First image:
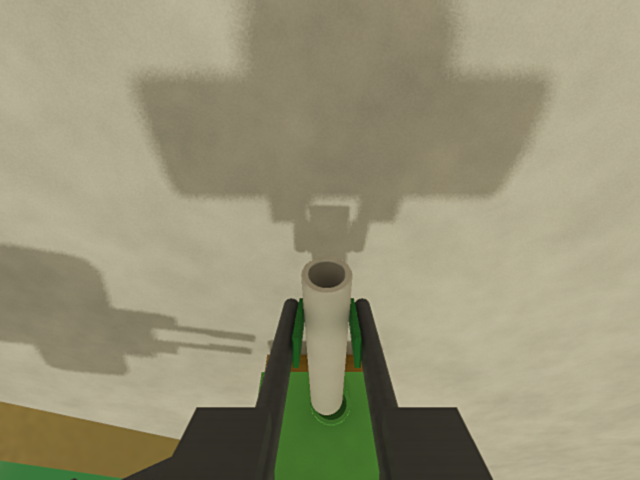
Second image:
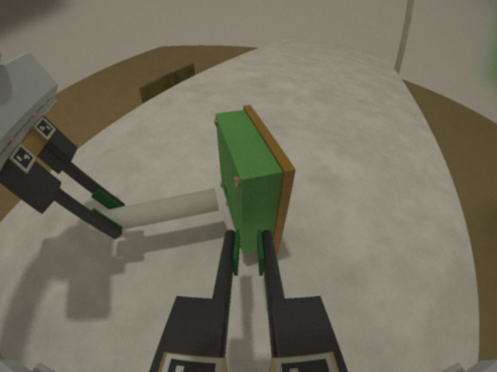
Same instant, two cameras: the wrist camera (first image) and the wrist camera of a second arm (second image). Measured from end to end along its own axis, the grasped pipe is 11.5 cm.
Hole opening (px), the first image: (330, 402)
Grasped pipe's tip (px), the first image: (326, 397)
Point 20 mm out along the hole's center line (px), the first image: (331, 389)
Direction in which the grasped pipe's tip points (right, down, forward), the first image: [0.00, 0.75, 0.67]
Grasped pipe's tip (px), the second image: (216, 199)
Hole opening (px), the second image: (226, 195)
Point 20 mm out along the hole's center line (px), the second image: (204, 200)
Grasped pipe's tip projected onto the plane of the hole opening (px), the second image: (227, 197)
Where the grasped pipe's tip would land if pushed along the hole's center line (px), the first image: (326, 403)

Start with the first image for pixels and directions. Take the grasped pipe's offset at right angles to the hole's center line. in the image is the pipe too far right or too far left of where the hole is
too far left
